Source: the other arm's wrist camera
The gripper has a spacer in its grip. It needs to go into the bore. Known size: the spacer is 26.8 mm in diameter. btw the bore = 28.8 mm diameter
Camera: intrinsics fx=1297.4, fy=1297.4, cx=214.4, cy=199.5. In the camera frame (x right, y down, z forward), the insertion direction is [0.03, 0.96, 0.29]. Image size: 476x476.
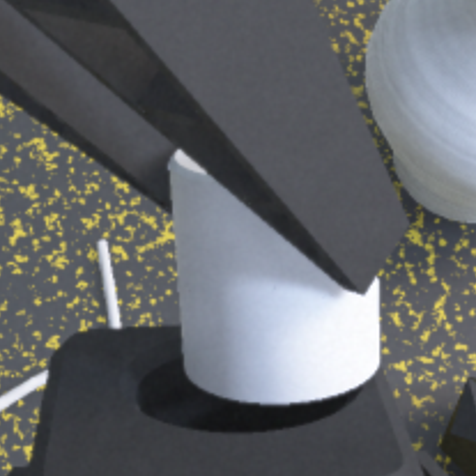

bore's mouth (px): (241, 376)
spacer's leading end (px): (281, 359)
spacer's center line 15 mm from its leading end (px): (276, 256)
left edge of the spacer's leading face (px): (184, 363)
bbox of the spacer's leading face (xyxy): [185, 321, 379, 403]
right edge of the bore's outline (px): (348, 375)
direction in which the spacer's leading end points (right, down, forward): [0.06, 0.95, 0.30]
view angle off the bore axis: 65°
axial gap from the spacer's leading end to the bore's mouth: 0.0006 m
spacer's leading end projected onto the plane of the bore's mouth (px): (281, 363)
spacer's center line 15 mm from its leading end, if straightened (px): (280, 256)
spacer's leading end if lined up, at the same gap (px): (241, 372)
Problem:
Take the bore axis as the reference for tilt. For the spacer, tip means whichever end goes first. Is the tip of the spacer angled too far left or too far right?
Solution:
Too far right
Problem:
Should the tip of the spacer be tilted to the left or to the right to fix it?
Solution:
The tip should be tilted to the left.
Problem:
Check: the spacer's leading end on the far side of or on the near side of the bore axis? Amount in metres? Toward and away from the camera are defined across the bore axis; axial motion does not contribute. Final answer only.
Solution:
far side, 0.0041 m
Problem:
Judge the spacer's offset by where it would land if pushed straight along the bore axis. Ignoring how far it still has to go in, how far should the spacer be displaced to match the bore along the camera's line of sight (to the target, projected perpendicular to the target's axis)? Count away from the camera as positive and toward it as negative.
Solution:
-4.1 mm
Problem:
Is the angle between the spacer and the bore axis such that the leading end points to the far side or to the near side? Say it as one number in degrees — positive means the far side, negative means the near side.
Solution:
1
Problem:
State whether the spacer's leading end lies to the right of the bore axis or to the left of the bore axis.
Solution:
right
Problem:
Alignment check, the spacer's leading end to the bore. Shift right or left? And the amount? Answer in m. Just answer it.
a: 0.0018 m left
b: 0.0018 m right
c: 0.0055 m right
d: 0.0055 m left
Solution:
d
